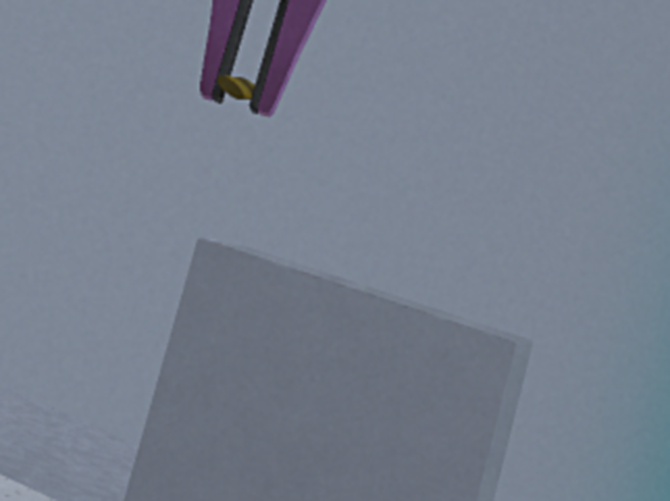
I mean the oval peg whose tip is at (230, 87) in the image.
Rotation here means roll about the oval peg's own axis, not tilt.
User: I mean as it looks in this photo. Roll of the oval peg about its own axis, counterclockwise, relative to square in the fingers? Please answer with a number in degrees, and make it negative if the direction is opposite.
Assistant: -26.5
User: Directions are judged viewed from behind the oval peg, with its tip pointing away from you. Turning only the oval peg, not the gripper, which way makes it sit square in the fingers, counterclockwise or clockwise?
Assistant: clockwise
